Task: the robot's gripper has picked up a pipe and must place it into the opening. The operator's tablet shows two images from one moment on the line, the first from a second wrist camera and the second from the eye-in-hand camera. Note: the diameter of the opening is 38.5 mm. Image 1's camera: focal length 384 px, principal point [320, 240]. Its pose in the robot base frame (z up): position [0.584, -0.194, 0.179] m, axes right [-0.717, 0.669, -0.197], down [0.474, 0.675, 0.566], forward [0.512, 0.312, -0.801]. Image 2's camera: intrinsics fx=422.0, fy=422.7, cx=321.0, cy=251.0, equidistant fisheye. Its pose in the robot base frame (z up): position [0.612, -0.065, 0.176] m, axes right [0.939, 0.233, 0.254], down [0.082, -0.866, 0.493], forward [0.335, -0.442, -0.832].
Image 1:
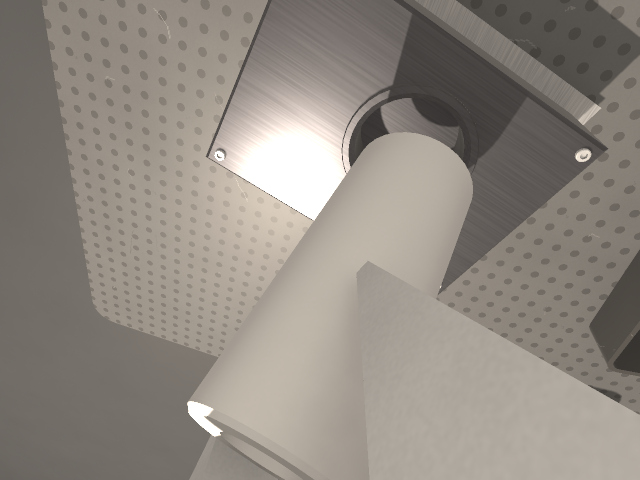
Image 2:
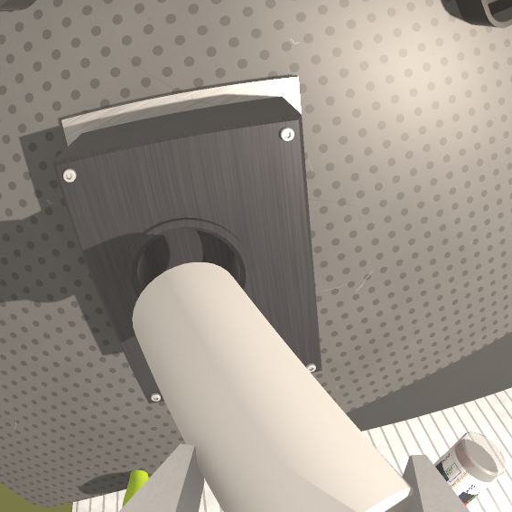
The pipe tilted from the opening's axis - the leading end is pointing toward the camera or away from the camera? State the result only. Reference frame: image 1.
Toward
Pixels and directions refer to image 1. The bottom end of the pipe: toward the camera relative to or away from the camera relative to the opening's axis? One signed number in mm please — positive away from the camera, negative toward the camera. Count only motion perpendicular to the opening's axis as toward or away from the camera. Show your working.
Image 1: leading end at [411, 184], opening at [407, 154]
Image 2: leading end at [187, 311], opening at [188, 279]
Let g be the gap along the axis, d the offset away from image 1's camera, and s the offset to the right in image 1
s ≈ 1.4 mm
In image 1 it looks 9.2 mm out along the axis: 0.38 g + 0.93 d - 0.01 s = 9.2
In image 2 it looks 10.2 mm out along the axis: 0.55 g - 0.64 d - 0.54 s = 10.2
Solving: g = 21.3 mm, d = 1.2 mm
Answer: +1.2
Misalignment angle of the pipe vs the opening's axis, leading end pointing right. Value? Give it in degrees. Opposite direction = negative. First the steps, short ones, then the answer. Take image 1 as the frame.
Leading end at [411, 184]
50 mm back along its center line: [344, 311]
If it were straight, that would be at [409, 292]
The difference has a component of 66.5 px left
At about 4.5 px/mm, that's 66.5 / 4.5 = 14.8 mm
Its back end leans asin(14.8 / 50) = 17° that way, so its leading end points right
Answer: +17
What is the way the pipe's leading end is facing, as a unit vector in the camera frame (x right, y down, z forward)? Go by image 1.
[0.45, -0.69, 0.57]
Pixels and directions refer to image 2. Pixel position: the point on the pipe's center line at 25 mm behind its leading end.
[219, 364]
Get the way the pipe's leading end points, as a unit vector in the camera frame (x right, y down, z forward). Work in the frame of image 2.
[-0.57, -0.50, 0.65]
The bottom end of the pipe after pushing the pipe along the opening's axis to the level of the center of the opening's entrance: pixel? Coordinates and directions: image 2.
[187, 275]
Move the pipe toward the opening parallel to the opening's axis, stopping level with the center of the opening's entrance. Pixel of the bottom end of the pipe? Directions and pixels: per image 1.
[411, 157]
